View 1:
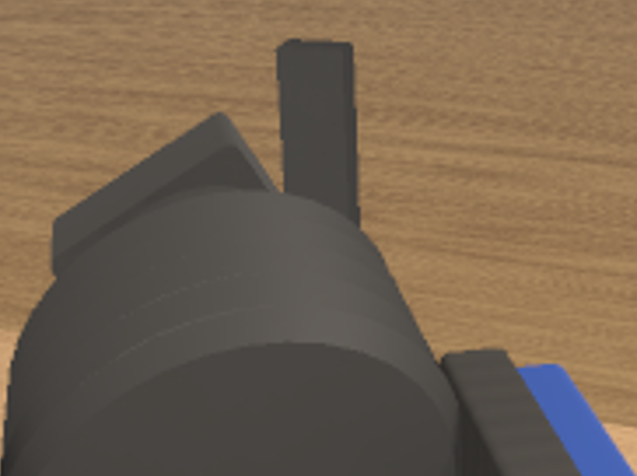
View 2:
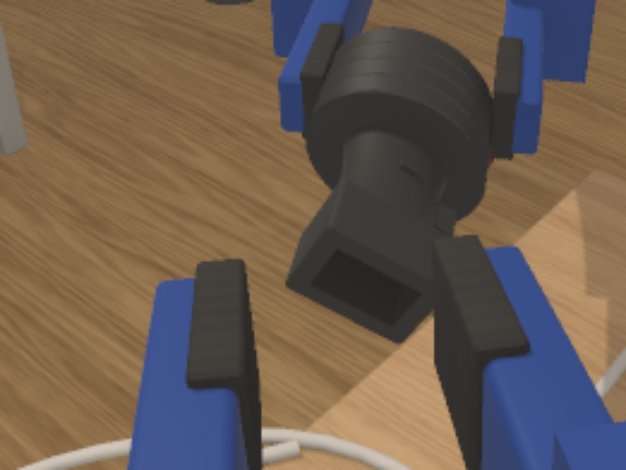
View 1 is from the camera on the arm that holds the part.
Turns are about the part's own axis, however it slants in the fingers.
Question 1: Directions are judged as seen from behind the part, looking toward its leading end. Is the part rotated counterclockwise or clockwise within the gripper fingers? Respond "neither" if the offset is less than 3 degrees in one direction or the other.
Counterclockwise
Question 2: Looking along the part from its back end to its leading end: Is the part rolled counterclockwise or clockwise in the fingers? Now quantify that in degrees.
29.0 degrees counterclockwise
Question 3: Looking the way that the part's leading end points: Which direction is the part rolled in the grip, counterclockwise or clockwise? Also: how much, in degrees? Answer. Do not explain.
29.0 degrees counterclockwise
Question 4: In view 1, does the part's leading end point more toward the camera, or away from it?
Away
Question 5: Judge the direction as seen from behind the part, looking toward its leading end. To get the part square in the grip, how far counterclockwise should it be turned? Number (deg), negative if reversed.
-29.0
